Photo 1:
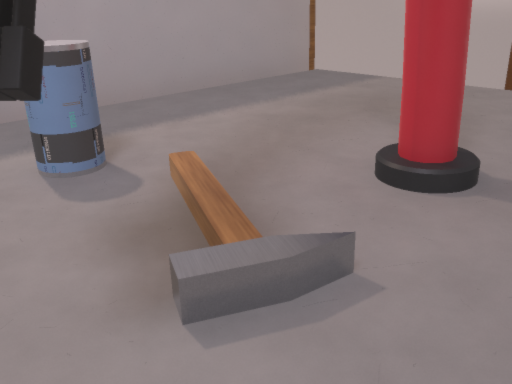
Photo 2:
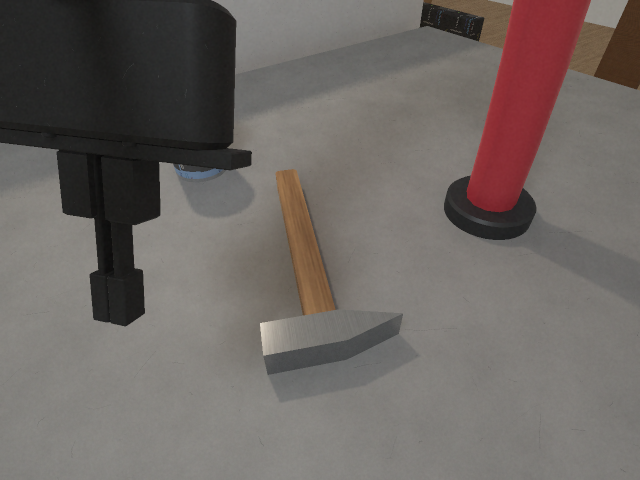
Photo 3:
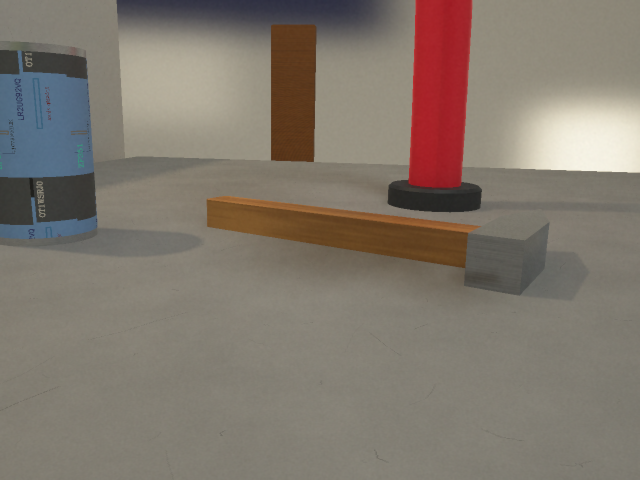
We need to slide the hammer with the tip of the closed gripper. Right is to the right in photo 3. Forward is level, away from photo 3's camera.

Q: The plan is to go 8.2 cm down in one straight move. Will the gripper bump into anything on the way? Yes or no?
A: No
